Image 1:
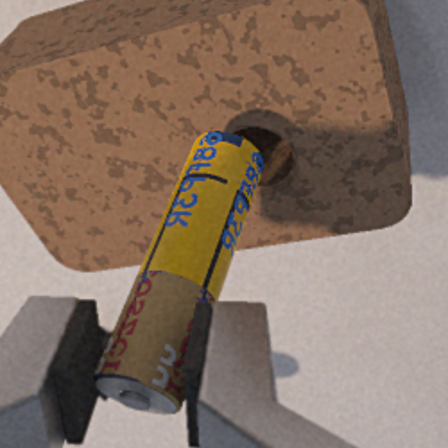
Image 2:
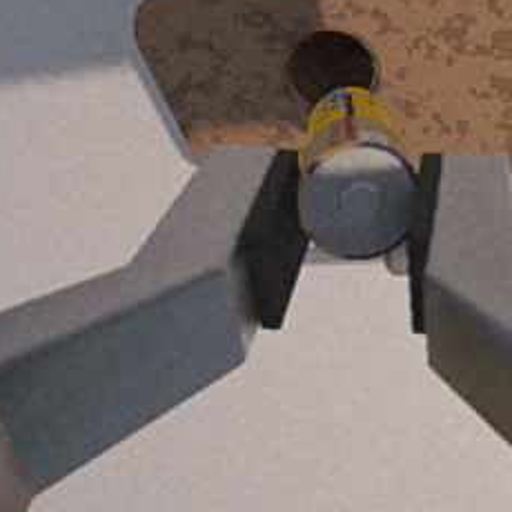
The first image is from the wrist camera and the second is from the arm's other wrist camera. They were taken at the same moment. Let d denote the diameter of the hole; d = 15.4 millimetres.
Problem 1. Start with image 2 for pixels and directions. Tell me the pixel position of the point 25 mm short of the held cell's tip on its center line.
[354, 156]
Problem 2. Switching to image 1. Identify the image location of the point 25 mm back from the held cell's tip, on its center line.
[188, 261]
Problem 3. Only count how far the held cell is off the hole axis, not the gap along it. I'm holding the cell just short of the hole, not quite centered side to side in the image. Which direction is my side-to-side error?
Leftward.
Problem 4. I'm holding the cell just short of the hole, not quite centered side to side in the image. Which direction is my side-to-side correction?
Rightward.
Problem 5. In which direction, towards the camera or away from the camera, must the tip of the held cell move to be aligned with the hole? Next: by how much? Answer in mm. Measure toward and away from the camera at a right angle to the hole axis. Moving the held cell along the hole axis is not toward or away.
6.0 mm away
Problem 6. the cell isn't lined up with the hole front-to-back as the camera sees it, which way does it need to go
back, away from the camera
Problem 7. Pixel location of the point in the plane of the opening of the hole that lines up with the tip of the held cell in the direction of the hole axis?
[236, 131]
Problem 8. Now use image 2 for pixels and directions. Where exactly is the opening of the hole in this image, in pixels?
[330, 72]
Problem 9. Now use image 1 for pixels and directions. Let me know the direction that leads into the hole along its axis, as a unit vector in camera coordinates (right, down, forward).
[0.14, -0.67, 0.73]
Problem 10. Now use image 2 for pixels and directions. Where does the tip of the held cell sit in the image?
[350, 126]
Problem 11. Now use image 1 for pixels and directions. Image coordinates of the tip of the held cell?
[228, 156]
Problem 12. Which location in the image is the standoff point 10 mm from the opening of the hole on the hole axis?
[248, 191]
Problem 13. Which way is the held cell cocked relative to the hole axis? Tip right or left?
right
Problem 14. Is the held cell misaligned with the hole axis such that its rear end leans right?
no
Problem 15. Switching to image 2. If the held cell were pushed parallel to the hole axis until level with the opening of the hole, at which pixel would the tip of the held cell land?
[354, 108]
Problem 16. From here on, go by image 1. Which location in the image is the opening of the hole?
[255, 162]
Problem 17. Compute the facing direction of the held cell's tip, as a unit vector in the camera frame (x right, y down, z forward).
[0.25, -0.80, 0.55]
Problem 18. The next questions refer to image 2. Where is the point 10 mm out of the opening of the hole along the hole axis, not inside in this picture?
[323, 91]
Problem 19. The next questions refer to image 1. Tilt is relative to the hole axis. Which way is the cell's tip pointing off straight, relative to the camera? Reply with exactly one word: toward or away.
toward
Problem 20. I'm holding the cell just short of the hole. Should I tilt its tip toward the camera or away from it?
Away from the camera.
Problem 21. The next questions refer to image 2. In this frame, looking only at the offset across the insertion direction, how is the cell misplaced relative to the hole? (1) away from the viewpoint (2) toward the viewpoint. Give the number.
1
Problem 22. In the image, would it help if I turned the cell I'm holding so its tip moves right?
Yes
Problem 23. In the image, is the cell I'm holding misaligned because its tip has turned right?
No
